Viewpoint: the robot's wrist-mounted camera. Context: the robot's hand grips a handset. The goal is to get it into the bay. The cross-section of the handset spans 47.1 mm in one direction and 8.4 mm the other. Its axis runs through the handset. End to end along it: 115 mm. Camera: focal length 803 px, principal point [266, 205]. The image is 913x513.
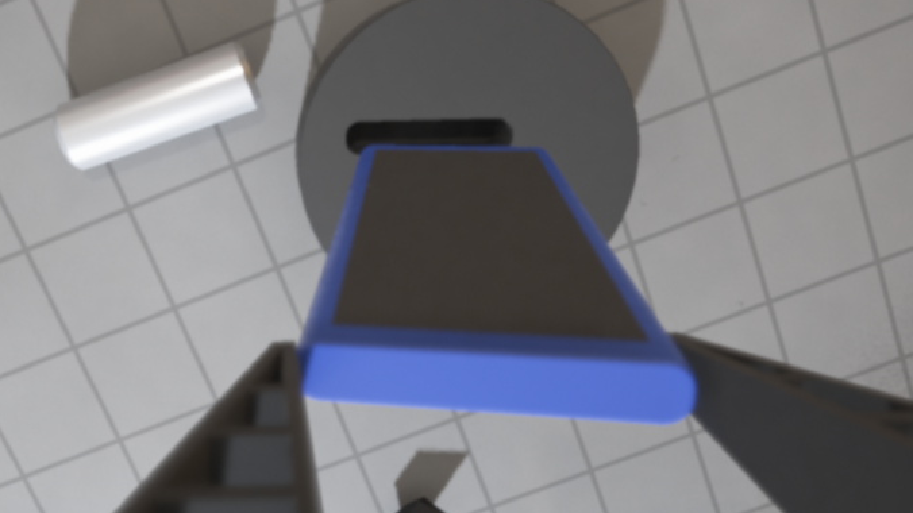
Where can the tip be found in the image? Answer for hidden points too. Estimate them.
[452, 161]
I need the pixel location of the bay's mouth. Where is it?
[429, 136]
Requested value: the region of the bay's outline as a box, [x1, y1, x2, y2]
[346, 117, 513, 155]
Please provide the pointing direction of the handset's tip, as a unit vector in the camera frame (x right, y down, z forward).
[0.18, -0.28, 0.94]
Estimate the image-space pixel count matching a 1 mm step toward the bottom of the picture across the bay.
3.4
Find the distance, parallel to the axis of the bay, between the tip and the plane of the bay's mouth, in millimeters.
Can't tell exactly from nearly end-on: roughly 21 to 46 mm. A side view would settle it.
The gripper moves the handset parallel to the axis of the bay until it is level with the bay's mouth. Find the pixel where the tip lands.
[429, 145]
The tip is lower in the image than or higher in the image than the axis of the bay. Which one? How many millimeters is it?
lower, 2.5 mm
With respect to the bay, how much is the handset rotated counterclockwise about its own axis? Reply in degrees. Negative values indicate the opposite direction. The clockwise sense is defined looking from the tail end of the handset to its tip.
0
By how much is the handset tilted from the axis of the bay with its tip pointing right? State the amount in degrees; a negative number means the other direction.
11
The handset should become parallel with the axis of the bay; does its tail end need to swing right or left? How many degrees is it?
right, 11°
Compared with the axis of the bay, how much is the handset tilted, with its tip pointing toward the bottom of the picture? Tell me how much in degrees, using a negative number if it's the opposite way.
-4
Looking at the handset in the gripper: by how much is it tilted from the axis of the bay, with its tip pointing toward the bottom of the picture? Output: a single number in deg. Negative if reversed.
-4
